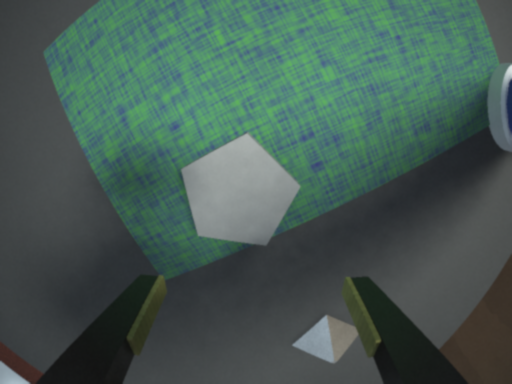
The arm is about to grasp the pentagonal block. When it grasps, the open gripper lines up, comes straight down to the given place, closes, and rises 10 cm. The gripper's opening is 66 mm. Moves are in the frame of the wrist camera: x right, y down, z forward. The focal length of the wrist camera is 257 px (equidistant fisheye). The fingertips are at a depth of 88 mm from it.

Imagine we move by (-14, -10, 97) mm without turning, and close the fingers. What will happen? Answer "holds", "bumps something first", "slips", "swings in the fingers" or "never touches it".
holds

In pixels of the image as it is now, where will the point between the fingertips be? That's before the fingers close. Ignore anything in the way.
(235, 225)

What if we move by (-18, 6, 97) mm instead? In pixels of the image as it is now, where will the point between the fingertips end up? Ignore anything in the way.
(230, 247)

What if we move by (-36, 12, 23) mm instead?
(178, 290)

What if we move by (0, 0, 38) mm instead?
(254, 260)

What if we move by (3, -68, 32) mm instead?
(260, 120)
